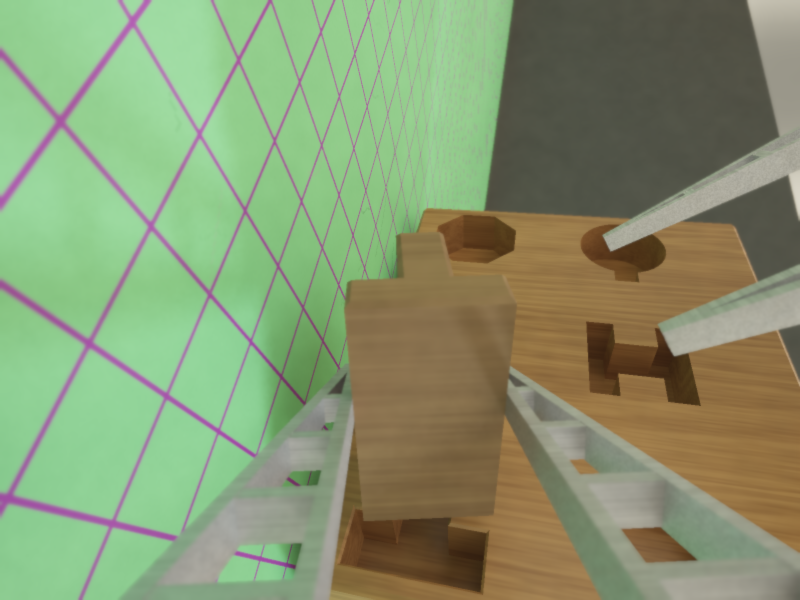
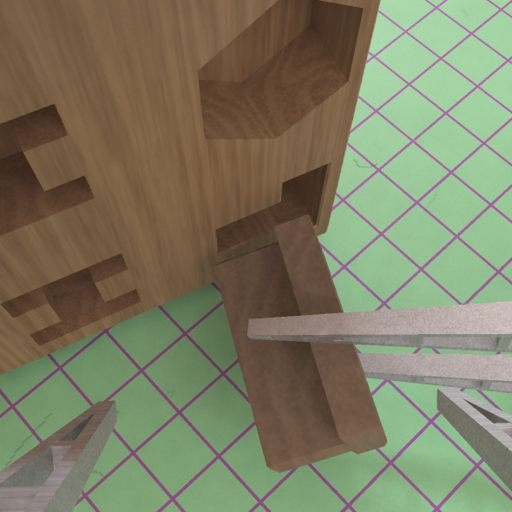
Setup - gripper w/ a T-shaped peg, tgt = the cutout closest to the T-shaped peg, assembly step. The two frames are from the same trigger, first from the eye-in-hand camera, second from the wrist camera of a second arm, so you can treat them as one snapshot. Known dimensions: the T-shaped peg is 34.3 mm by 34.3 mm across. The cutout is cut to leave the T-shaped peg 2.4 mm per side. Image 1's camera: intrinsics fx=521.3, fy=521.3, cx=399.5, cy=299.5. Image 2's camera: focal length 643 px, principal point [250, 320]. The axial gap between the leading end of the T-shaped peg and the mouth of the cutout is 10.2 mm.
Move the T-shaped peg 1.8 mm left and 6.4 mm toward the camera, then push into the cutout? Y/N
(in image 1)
No. Tilt the T-shaped peg's tail end 4 deg left and 11 deg toward the camera, pivoting on its tip. Roll it 15 deg clockwise, as seen from its tail end. Then make that move, and push it straight in.
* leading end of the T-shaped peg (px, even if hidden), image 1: [423, 469]
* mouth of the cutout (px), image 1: [421, 507]
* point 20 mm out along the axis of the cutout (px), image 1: [417, 472]
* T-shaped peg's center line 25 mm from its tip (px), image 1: [424, 405]
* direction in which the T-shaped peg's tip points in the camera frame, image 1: [0.02, 0.85, 0.52]
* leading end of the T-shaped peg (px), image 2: [266, 252]
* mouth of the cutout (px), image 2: [270, 220]
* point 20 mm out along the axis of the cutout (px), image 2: [298, 268]
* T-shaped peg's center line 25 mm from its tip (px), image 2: [287, 321]
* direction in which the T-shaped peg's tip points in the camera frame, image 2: [-0.25, -0.90, 0.36]
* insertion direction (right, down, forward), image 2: [-0.44, -0.84, 0.32]
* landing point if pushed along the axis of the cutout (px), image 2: [253, 227]
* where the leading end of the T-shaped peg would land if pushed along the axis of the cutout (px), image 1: [425, 486]
